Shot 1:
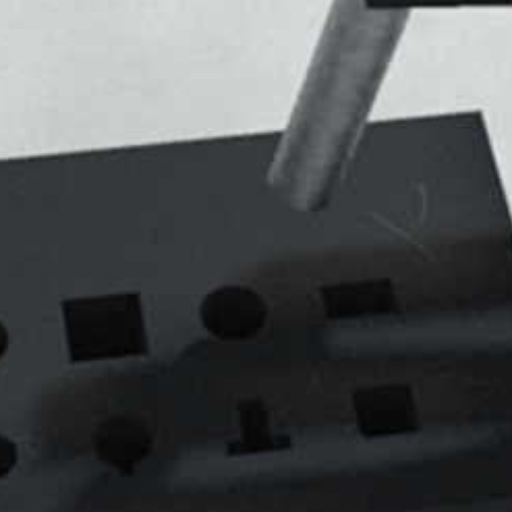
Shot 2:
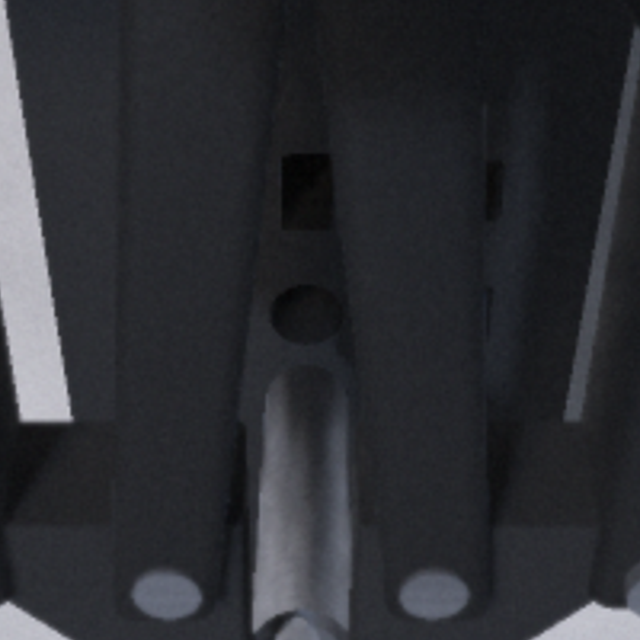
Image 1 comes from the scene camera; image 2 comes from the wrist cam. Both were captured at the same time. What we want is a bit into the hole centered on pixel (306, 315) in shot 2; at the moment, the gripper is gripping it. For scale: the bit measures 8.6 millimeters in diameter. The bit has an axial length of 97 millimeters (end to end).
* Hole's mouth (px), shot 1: (233, 312)
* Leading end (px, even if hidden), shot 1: (300, 188)
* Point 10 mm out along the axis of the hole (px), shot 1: (235, 265)
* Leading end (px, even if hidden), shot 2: (306, 398)
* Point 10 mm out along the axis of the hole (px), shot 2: (306, 370)
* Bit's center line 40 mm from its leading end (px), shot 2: (302, 629)
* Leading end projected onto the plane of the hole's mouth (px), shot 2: (305, 260)
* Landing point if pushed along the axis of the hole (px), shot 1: (291, 305)
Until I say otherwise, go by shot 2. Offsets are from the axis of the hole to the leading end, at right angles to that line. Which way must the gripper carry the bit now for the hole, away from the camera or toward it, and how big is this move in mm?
Away from the camera, 8 mm.
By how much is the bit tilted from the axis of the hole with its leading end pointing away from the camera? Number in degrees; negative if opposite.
12
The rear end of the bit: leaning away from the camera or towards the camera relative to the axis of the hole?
Towards
